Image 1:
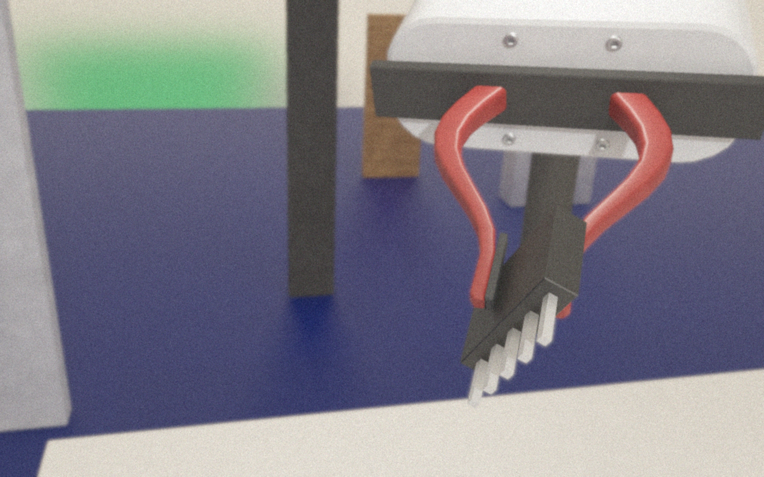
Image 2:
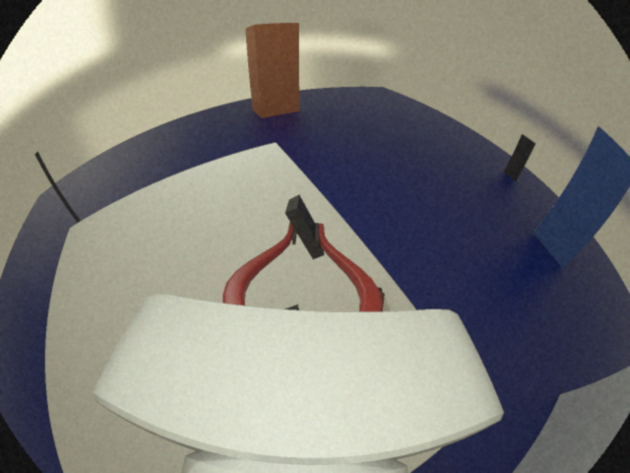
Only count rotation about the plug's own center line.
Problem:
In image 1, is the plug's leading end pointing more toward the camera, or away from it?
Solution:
toward
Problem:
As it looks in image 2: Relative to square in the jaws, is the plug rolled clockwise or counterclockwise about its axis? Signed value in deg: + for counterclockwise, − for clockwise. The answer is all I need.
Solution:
30.2
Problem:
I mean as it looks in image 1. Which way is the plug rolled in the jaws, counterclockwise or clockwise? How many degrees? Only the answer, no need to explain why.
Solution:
clockwise, 30.2°
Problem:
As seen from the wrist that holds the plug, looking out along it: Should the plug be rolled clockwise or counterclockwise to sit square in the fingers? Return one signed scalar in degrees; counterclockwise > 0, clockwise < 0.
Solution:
-30.2
